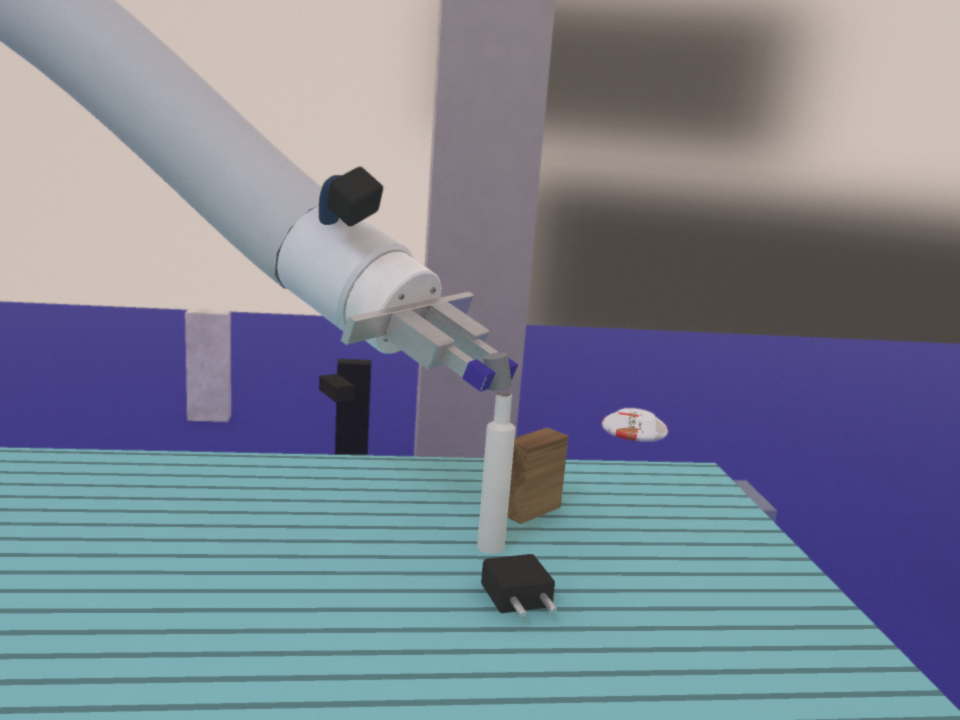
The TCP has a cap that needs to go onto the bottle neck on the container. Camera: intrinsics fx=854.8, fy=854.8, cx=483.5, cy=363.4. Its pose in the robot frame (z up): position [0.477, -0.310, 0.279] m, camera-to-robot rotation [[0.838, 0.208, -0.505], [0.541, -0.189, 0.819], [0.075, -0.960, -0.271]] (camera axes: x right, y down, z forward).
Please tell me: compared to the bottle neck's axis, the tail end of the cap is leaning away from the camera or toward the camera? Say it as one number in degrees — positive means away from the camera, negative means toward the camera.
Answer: +1
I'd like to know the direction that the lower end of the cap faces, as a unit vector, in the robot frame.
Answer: [0.19, 0.09, -0.98]
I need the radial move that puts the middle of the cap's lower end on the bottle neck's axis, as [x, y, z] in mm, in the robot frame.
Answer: [4.8, -1.6, 0.0]
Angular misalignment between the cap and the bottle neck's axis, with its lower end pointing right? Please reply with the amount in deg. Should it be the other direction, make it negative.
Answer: +12
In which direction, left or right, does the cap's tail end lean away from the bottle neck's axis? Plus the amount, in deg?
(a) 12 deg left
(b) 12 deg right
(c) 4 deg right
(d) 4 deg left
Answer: a
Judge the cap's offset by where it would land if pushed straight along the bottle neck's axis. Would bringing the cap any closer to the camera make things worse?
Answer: No
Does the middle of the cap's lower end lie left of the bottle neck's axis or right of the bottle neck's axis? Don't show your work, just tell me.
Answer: left
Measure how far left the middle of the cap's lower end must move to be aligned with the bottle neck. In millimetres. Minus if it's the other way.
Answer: -3.3
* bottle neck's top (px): (503, 394)
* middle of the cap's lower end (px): (499, 387)
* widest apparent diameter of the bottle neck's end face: 16 px
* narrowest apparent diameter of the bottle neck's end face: 5 px
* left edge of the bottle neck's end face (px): (496, 393)
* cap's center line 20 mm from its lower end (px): (495, 357)
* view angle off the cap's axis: 74 deg
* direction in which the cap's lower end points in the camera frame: [0.13, 0.96, 0.24]
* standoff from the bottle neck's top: 3.5 mm
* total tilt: 12 deg
